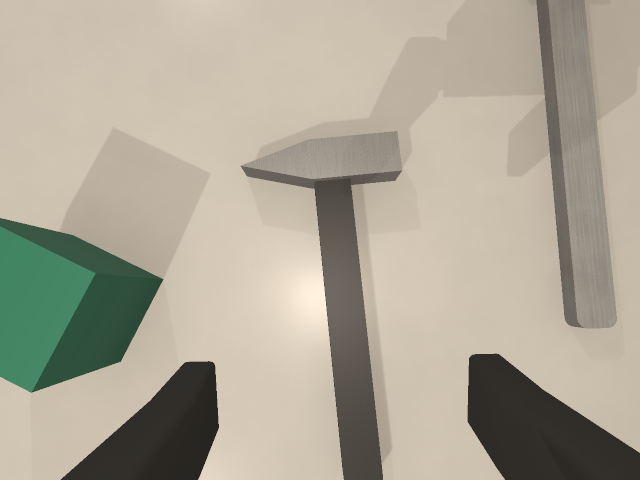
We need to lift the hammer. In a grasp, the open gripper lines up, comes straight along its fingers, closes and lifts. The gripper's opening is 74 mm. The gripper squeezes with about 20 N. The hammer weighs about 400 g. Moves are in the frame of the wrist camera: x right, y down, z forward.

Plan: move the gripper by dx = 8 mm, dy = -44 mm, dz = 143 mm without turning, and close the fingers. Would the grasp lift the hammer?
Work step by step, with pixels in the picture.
Open fingertips: (284, 243) and (404, 240)
Their height above the table: 10 mm
Way in: clear.
The fingers overlap it by 11 mm from their tips.
Width at the pads: 24 mm
Once gripped, the pads press on it head-on.
Weight: about 400 g
Center of mass: (336, 180)
The pads can hold that.
Answer: Yes.

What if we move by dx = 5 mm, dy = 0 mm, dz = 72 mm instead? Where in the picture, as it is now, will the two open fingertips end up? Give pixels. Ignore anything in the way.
(263, 341) and (425, 337)

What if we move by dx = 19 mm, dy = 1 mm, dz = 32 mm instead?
(288, 368) and (489, 363)
